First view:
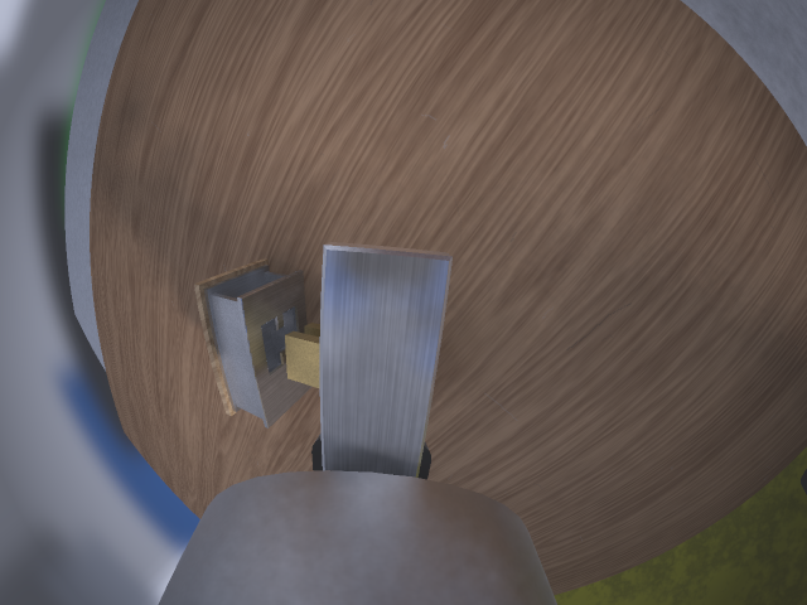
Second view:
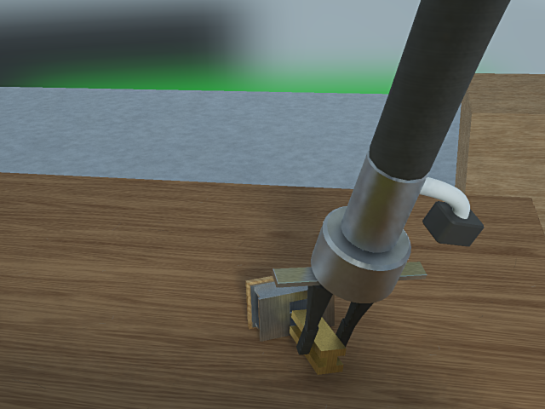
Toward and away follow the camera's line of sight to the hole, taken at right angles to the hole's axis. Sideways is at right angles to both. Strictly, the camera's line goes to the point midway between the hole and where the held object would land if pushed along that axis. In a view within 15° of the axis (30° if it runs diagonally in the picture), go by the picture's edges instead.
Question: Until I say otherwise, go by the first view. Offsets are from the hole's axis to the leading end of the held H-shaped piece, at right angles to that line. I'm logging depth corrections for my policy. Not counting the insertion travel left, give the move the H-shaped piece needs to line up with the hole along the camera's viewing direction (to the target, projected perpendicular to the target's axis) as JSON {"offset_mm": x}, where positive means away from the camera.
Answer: {"offset_mm": -5.4}
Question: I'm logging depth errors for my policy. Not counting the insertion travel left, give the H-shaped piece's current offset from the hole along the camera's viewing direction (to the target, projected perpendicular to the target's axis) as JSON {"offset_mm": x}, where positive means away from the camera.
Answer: {"offset_mm": 5.4}
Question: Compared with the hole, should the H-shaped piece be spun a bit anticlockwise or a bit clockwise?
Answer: anticlockwise
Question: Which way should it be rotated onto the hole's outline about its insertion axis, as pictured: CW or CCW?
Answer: CCW
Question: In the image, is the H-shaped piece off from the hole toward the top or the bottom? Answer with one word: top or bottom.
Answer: bottom
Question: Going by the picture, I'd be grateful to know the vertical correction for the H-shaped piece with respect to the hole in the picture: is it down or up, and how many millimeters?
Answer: Up, 2.5 mm
